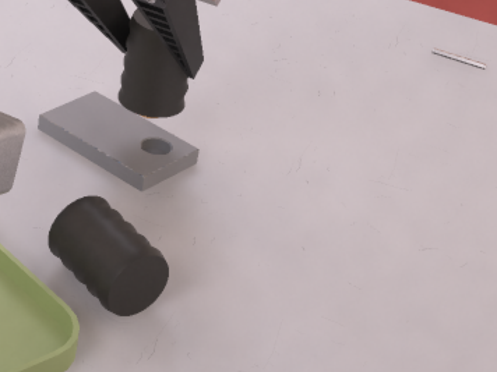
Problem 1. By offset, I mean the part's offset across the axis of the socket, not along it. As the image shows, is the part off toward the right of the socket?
No
